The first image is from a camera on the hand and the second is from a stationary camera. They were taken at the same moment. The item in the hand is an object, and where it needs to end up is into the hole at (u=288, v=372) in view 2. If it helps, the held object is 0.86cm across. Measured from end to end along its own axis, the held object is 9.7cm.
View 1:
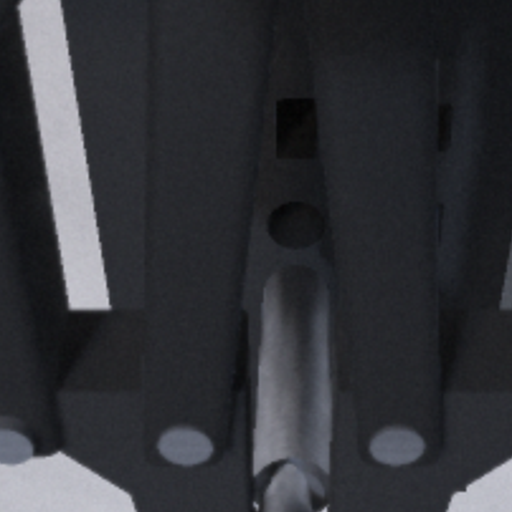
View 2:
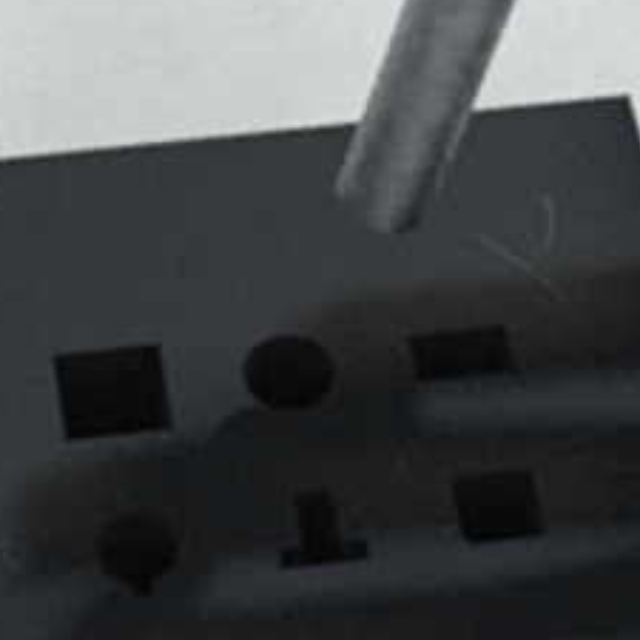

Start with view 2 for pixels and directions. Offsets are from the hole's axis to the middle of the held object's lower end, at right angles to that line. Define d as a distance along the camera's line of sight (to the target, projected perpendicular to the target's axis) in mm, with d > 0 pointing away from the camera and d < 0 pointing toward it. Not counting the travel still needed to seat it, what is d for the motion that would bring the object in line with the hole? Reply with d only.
-1.7
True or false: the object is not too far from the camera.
False
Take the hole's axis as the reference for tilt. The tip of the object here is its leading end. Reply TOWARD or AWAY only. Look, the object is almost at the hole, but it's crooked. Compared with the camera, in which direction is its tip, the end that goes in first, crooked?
TOWARD
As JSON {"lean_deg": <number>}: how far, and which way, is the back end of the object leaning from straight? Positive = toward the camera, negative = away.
{"lean_deg": -3}
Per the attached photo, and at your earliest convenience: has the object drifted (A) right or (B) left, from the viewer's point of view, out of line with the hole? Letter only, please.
A
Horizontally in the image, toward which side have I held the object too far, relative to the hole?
The right.
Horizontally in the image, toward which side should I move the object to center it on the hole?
The left.
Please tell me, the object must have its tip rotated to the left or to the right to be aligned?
To the right.
